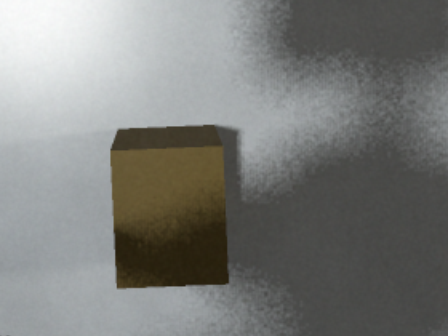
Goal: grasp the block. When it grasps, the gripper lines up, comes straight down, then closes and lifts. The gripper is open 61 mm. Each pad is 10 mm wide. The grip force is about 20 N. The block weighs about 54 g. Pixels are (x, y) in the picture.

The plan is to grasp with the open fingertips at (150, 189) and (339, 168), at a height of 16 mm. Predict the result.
A finger hits the block on the way in.
